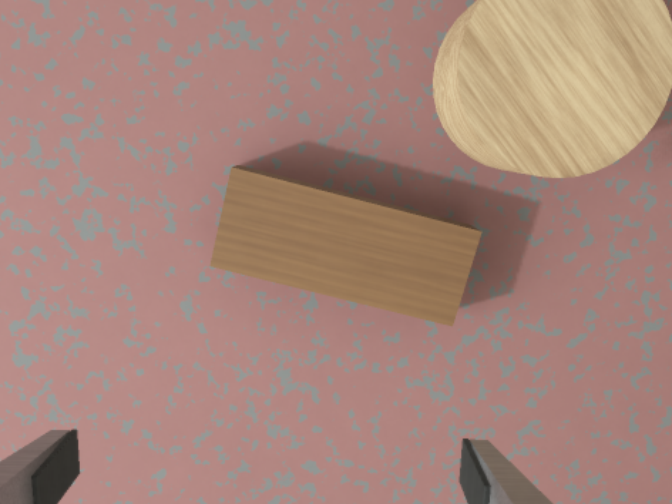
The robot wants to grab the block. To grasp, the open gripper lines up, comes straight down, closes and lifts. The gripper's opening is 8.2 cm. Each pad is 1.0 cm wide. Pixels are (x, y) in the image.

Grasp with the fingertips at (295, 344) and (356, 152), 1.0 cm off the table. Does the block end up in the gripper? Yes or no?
Yes
